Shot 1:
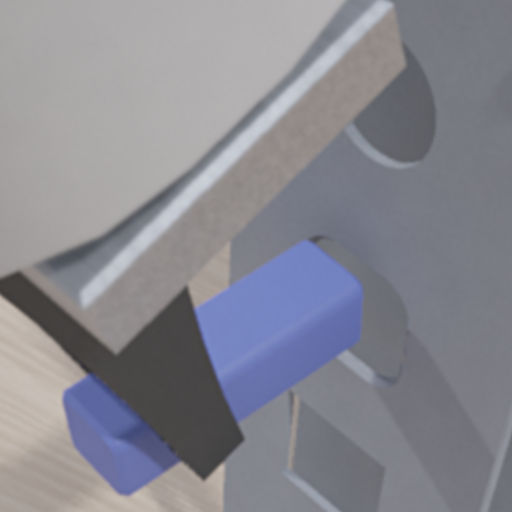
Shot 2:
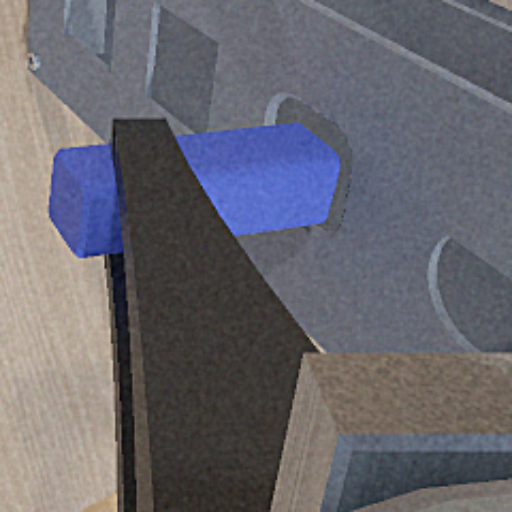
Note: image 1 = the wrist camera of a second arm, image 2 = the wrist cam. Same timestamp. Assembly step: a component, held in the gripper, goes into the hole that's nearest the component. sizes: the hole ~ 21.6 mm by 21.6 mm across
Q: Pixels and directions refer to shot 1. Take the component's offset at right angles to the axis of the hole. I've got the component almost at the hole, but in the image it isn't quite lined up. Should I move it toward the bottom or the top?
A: bottom

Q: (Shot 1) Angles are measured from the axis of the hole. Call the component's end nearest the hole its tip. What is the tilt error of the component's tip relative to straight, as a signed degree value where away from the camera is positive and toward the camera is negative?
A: -6°

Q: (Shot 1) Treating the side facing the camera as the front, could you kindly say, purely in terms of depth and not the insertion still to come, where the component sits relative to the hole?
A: In front of it
